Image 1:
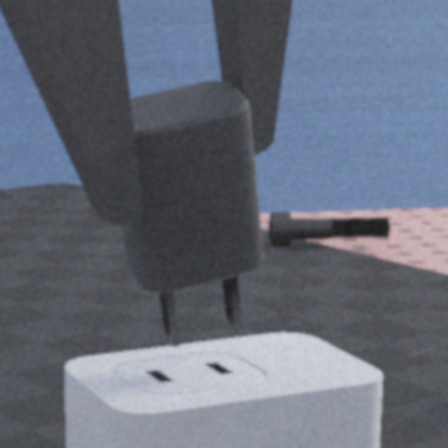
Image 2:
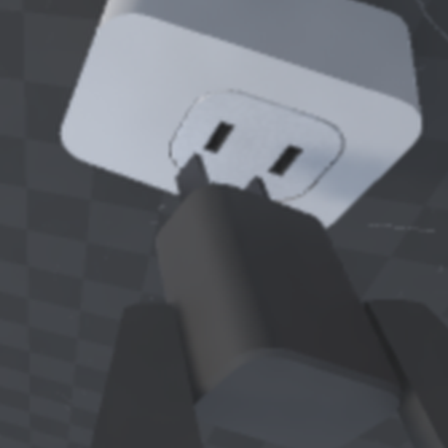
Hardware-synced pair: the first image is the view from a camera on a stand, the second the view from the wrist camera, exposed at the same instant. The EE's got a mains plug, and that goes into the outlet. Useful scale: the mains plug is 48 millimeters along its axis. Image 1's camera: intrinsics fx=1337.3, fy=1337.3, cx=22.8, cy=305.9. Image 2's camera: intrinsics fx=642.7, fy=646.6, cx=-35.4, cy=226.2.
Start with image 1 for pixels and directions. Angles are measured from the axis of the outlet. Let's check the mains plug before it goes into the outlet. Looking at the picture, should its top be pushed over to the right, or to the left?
Right

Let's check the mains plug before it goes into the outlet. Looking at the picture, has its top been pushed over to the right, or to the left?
Left

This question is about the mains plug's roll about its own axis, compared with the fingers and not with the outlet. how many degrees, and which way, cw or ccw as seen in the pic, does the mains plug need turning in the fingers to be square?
27° ccw

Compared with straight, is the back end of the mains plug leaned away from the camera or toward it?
Toward the camera

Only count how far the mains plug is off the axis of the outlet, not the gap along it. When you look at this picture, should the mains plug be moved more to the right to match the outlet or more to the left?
left

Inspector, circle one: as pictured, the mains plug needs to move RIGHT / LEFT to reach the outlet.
Left

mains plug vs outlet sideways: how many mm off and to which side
2.7 mm, right

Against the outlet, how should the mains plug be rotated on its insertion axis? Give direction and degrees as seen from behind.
Anticlockwise 10°

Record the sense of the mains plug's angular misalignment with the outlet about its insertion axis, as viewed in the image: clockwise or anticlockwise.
clockwise

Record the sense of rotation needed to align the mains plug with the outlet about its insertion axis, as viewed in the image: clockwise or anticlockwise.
anticlockwise

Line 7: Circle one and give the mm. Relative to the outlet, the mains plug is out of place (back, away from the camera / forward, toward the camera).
Back, away from the camera, 4.6 mm

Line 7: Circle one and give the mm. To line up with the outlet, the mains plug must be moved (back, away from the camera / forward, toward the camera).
Forward, toward the camera, 4.6 mm
